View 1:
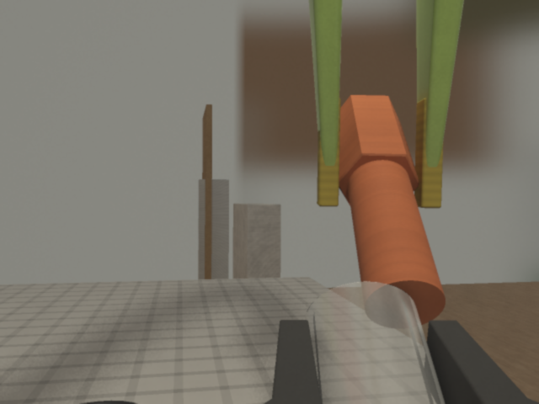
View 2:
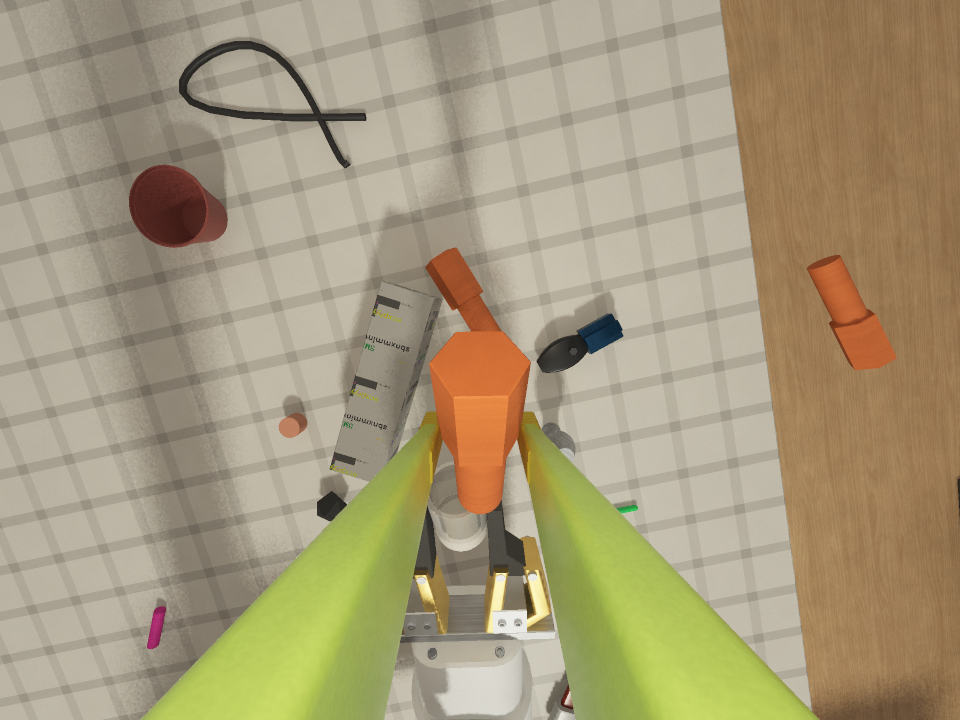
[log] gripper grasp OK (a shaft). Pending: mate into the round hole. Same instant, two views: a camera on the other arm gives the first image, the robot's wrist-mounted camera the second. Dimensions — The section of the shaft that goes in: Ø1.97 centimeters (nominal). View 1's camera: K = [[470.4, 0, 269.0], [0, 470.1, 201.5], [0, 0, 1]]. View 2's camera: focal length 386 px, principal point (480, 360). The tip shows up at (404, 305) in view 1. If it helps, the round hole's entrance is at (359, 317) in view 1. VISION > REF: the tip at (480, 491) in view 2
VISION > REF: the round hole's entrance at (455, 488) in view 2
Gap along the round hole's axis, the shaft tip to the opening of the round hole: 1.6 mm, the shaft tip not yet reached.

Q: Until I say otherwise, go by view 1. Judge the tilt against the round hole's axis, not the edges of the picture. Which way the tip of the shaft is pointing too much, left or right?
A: It points too much to the left.
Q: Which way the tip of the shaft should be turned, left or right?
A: It should be turned to the right.
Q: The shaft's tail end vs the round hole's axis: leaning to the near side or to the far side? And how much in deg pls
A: 1° to the near side
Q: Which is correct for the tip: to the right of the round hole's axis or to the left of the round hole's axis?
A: right
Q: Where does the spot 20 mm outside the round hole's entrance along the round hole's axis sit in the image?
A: (349, 259)
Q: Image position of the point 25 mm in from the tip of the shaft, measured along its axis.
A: (389, 234)
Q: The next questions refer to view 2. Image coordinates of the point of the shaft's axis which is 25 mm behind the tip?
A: (480, 465)
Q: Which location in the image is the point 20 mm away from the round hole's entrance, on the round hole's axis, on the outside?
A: (450, 466)
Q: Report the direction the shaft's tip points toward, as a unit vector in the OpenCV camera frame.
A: [0.00, 0.66, 0.75]
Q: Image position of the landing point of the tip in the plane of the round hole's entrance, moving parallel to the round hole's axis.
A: (480, 493)
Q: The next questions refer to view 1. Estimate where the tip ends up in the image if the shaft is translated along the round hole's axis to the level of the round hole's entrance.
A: (406, 311)
